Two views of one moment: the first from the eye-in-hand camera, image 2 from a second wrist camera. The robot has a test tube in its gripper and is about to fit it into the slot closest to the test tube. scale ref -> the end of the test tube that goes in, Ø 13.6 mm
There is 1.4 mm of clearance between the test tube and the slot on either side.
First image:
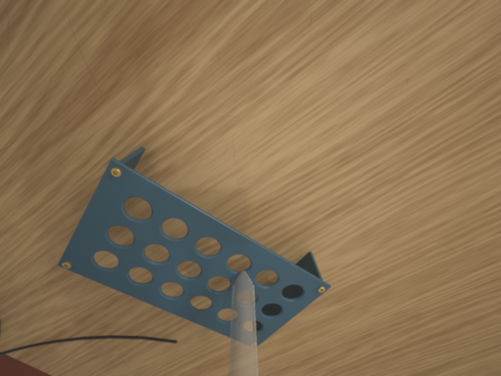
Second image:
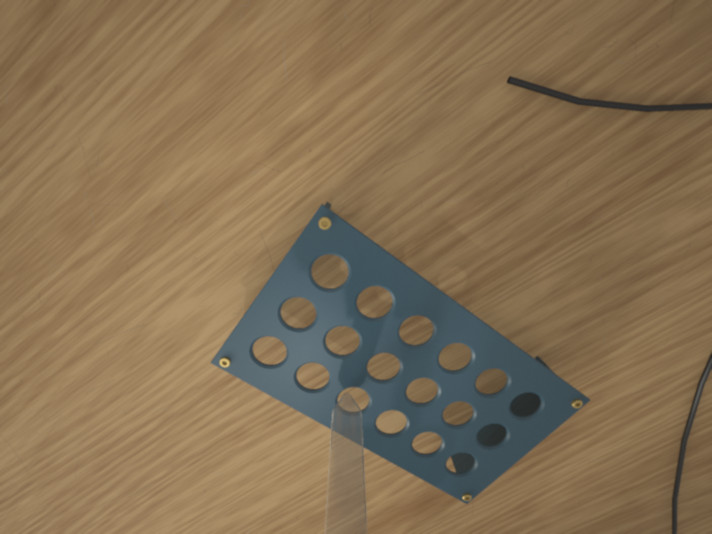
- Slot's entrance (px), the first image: (238, 264)
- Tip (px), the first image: (243, 272)
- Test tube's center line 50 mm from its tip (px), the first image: (243, 350)
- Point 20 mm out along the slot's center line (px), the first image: (238, 288)
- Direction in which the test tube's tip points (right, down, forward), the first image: [-0.03, -0.43, 0.90]
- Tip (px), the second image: (347, 395)
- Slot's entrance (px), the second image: (353, 401)
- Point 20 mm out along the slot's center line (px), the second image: (354, 434)
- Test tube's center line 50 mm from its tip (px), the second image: (346, 496)
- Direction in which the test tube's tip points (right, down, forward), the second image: [-0.02, -0.33, 0.94]
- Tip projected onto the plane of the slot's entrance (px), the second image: (347, 392)
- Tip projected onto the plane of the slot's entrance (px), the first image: (243, 270)
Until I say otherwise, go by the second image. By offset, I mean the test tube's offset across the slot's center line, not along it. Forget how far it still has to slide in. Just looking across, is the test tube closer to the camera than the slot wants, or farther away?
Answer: closer
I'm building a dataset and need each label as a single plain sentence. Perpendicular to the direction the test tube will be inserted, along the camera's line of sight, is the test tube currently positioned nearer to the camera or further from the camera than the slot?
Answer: It is positioned nearer to the camera.
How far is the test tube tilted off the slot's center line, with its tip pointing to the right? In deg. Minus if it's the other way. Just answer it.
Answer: 0
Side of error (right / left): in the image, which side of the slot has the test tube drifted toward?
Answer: Left
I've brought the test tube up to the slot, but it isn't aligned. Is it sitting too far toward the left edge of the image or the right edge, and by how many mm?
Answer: The left edge, 3.2 mm
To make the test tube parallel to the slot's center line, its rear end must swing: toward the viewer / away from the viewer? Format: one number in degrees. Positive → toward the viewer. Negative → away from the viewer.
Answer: 0
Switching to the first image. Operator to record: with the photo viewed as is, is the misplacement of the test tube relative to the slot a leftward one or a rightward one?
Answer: Rightward
